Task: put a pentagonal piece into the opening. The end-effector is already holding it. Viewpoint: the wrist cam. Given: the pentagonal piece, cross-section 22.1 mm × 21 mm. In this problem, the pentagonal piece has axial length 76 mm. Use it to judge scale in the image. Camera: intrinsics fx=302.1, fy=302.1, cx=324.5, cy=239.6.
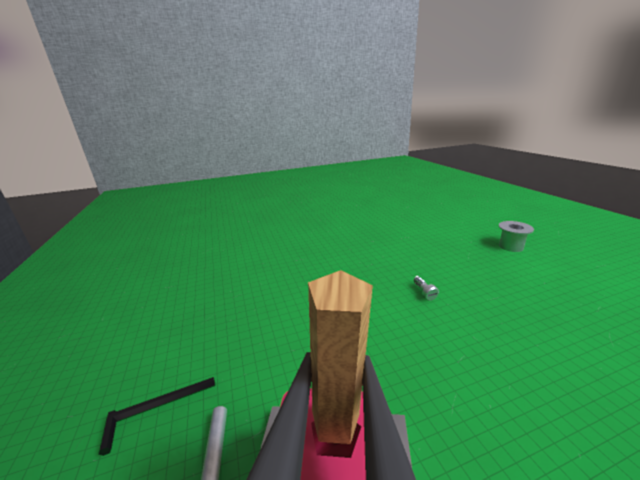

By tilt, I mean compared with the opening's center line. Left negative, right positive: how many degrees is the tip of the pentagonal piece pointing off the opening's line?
-2.7°
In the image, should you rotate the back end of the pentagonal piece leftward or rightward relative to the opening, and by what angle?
Leftward, 2.7°
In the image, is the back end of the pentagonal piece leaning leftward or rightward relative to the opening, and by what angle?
Rightward, 2.7°
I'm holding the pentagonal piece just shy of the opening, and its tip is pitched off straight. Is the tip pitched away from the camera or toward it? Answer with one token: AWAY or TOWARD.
AWAY
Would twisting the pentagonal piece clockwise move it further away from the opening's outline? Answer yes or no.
No
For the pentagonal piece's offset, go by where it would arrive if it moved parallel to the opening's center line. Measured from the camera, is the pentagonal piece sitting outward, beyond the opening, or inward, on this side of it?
Outward
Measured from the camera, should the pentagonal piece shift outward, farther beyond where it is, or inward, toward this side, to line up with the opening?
Inward
